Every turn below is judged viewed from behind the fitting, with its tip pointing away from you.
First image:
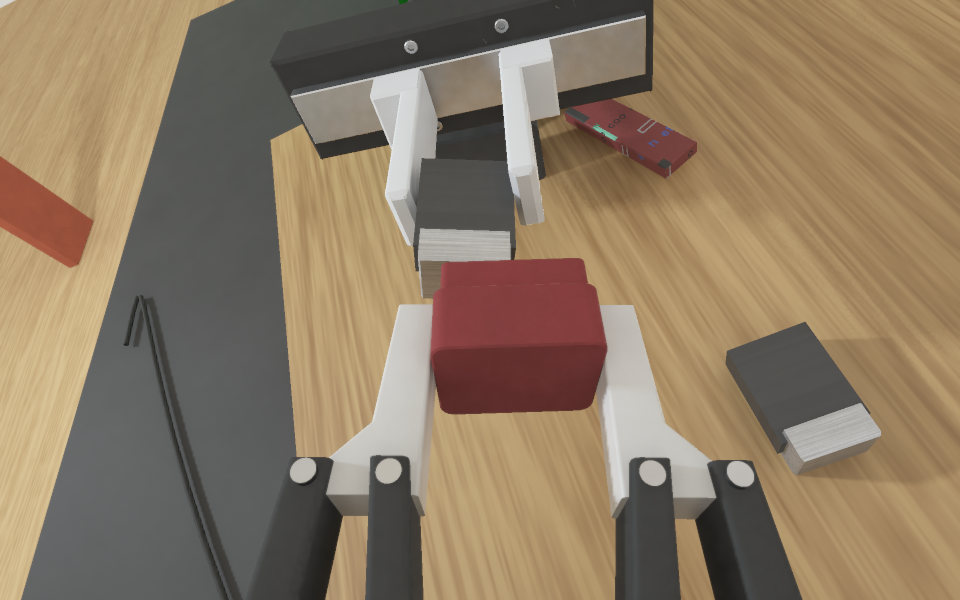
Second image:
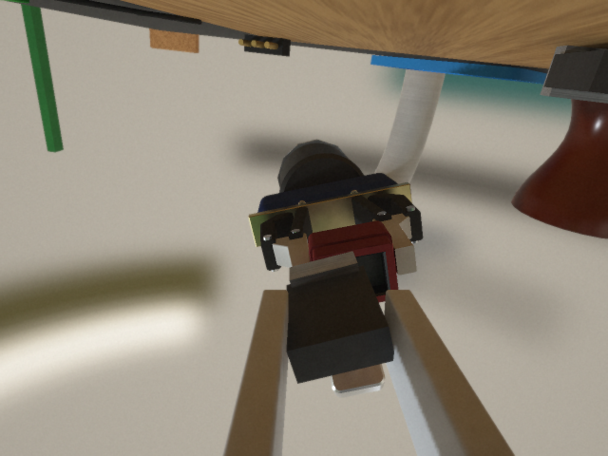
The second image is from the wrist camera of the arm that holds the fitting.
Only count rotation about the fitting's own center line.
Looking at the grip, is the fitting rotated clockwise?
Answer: No
